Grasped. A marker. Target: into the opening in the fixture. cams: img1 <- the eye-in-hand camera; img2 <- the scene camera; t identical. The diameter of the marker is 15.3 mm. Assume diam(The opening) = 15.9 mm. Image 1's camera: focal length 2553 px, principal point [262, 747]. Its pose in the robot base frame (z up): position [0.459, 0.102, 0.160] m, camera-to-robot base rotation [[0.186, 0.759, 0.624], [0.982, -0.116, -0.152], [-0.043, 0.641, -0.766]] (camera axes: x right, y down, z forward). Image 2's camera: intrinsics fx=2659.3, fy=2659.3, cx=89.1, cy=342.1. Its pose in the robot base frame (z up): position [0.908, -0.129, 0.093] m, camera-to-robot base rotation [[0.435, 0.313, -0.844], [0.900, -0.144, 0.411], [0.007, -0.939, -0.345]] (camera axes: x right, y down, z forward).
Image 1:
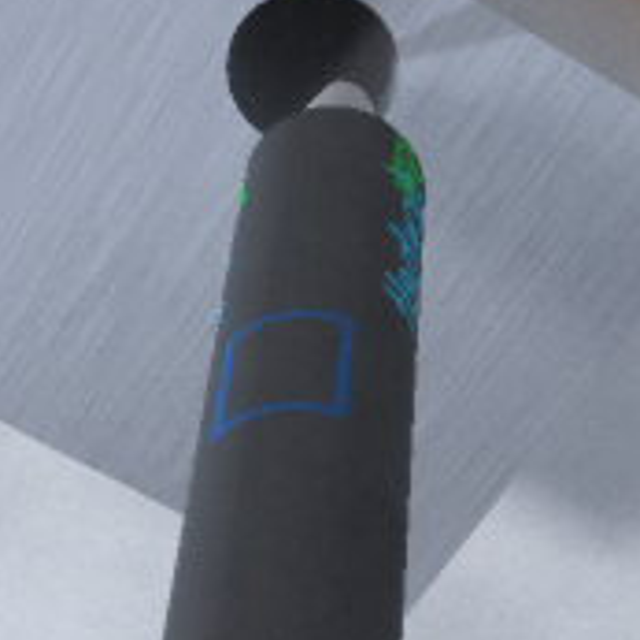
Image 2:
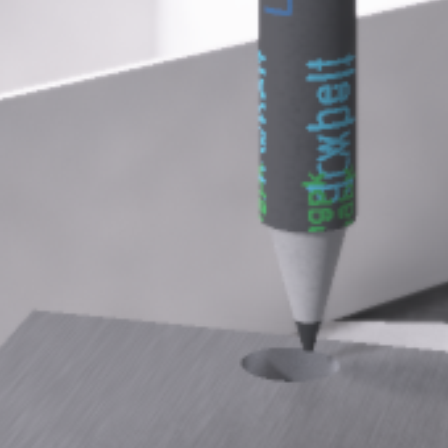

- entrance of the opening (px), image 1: [312, 70]
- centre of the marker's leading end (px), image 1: [346, 80]
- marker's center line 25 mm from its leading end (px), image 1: [332, 205]
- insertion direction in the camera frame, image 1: [0.04, -0.64, 0.77]
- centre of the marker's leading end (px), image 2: [308, 350]
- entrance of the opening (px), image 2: [289, 364]
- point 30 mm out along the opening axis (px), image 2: [296, 187]
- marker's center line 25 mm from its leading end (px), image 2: [308, 202]
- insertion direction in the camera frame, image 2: [-0.01, 0.94, 0.34]
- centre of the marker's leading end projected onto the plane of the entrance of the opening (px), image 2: [307, 362]
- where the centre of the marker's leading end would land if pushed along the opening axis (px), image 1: [346, 70]
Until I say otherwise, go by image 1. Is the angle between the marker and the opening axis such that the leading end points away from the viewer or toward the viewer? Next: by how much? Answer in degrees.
1 degree away
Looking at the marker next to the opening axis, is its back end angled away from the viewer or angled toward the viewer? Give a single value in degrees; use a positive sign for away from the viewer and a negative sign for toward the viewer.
-1
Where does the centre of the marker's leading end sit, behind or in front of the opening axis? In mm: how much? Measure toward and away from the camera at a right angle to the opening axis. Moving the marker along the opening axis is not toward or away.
0.2 mm in front
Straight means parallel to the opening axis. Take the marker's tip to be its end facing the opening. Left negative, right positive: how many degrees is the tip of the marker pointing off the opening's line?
2°
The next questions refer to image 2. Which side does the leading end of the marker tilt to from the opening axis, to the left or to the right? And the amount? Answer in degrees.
2 degrees right
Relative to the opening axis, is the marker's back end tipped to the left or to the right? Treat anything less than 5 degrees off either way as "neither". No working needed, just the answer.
neither
